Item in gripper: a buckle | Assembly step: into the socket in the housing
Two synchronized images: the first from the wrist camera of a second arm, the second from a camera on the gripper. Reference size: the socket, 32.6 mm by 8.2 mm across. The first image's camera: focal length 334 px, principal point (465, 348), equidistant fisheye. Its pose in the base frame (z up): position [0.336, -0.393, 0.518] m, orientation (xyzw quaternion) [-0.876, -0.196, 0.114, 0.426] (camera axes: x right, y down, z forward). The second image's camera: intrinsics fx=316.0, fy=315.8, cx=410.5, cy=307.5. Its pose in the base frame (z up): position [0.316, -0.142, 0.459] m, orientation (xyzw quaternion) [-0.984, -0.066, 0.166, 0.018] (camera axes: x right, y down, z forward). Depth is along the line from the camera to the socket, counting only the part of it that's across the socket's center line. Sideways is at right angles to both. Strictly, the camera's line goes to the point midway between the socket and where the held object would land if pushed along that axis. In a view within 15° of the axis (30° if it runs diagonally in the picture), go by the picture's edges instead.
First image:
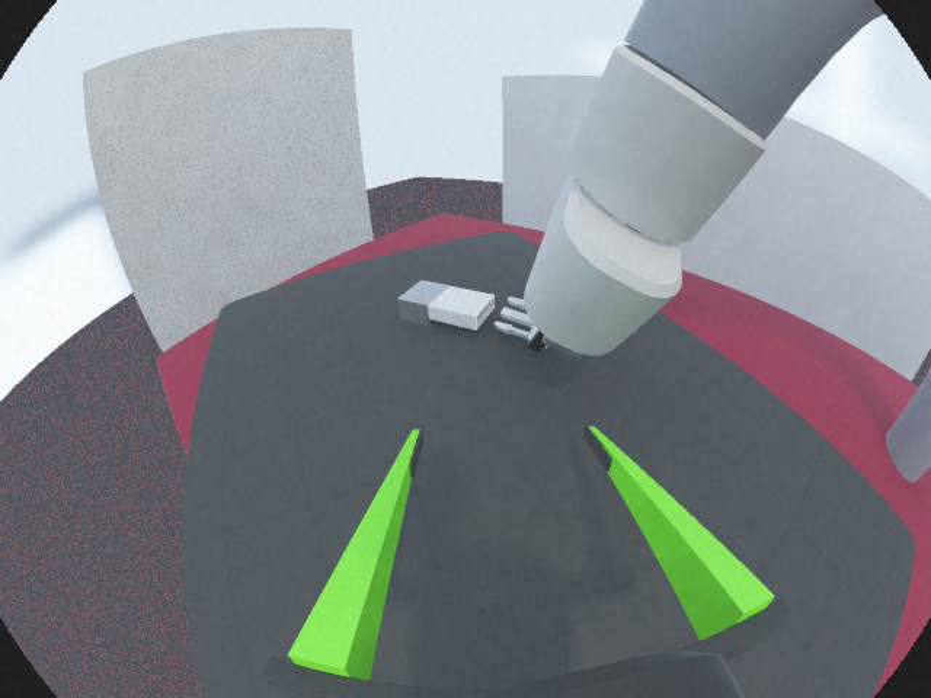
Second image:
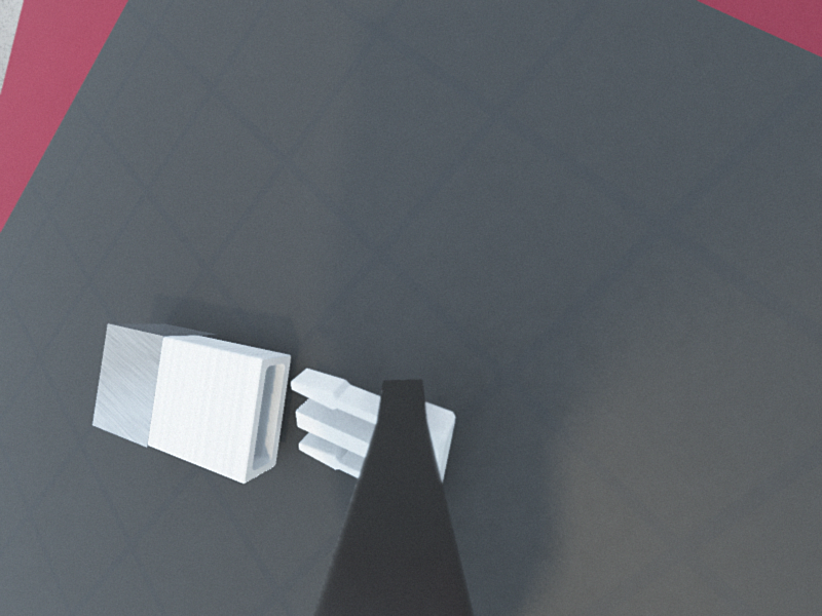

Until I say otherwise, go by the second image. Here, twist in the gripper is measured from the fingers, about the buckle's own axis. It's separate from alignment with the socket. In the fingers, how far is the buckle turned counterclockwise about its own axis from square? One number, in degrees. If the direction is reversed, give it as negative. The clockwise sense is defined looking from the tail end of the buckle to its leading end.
7
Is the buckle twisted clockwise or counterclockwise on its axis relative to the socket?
counterclockwise
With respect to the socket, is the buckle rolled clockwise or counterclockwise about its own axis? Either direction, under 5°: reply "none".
counterclockwise
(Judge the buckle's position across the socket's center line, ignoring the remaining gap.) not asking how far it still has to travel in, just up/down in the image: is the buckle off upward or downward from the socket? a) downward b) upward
b
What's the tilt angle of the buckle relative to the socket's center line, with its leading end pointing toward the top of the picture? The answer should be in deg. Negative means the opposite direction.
7
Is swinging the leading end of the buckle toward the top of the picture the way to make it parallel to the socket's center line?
no
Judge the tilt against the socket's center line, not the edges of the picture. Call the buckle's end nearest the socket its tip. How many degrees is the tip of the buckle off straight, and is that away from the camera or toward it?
4°, toward the camera
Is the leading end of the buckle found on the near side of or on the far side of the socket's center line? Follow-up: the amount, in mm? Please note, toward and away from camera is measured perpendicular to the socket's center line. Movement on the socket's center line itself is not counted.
near side, 2.1 mm
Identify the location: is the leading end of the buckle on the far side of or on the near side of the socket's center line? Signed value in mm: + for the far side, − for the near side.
-2.1
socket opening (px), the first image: (486, 312)
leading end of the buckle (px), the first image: (502, 312)
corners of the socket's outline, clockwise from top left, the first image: (493, 298), (493, 307), (477, 326), (477, 317)
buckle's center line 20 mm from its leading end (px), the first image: (525, 319)
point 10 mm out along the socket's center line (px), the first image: (497, 314)
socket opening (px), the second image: (269, 415)
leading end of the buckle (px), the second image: (303, 410)
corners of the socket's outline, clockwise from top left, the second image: (266, 366), (285, 363), (271, 461), (251, 472)
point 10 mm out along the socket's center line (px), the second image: (294, 423)
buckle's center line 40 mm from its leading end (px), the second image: (425, 464)
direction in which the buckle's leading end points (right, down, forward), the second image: [-0.91, -0.25, 0.32]
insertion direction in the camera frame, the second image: [-0.94, -0.12, 0.33]
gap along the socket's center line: 12.7 mm
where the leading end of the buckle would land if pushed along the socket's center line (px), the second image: (270, 401)
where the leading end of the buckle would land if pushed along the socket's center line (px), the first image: (488, 309)
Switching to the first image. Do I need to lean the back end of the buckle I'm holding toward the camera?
No.
